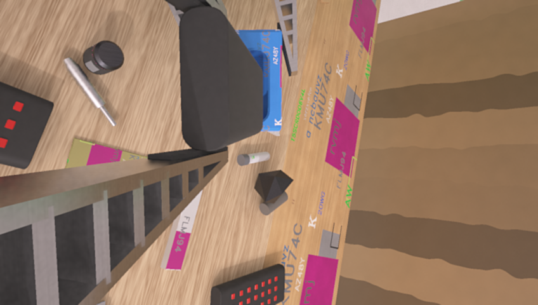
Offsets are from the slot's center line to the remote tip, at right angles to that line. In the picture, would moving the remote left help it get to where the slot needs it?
No

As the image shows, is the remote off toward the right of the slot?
No

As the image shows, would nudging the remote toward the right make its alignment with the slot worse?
No

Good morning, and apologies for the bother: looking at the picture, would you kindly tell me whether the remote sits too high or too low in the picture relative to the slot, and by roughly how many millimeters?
Too low, by 9.9 mm

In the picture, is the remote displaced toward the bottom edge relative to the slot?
Yes

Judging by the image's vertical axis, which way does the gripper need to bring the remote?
Up

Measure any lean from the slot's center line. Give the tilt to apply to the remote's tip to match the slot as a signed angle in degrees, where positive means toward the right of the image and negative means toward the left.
-2.3°

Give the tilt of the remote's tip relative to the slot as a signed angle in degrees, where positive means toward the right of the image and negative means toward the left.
+2.3°
